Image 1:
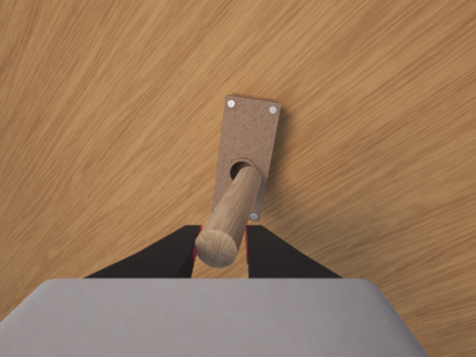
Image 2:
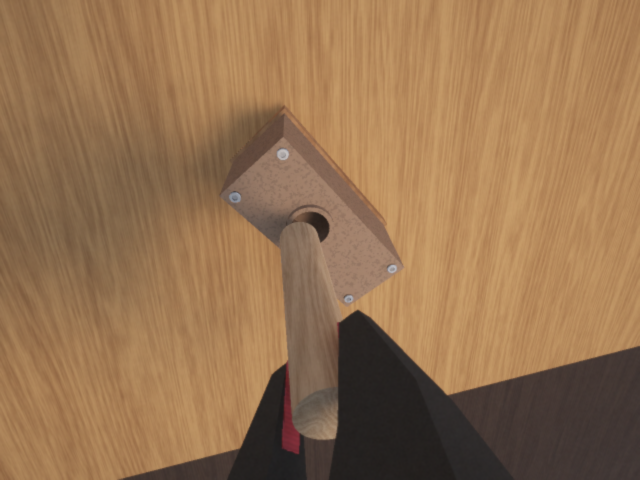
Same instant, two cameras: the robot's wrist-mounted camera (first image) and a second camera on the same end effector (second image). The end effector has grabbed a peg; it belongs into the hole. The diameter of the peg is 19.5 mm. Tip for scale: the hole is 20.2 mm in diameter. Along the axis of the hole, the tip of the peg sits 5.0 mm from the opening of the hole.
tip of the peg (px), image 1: (249, 178)
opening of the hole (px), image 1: (242, 173)
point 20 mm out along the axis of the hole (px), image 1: (240, 181)
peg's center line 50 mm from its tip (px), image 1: (237, 204)
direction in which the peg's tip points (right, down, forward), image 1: [0.19, -0.30, 0.93]
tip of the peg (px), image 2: (299, 239)
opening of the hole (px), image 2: (310, 229)
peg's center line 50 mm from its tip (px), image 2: (309, 299)
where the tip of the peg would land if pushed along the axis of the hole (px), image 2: (298, 234)
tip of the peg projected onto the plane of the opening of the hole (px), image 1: (249, 176)
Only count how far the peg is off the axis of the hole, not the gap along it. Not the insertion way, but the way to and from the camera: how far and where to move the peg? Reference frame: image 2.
2.6 mm closer to the camera
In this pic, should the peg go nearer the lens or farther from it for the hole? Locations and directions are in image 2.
Nearer
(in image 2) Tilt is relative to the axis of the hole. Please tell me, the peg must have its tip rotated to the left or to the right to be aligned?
To the right.
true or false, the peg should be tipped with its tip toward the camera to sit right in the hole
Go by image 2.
true
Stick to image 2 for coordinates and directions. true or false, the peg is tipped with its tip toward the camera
false
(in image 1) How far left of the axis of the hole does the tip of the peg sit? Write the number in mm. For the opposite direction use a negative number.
-6.5
